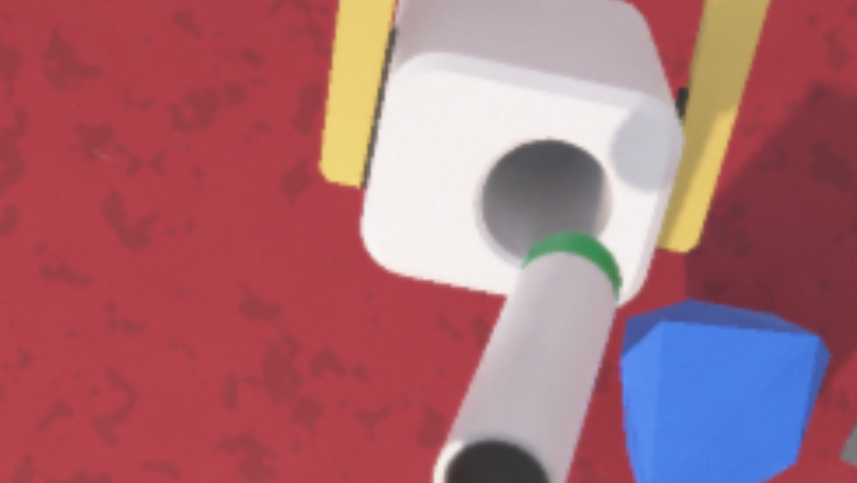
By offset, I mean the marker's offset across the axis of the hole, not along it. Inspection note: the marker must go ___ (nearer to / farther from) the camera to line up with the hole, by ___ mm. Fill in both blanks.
Nearer to, 2.6 mm
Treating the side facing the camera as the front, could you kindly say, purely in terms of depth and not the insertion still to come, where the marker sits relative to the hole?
Behind it
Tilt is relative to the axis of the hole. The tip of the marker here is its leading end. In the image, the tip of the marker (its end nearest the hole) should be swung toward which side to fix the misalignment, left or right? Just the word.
left
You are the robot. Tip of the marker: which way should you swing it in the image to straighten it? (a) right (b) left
b
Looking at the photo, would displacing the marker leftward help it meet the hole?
Yes
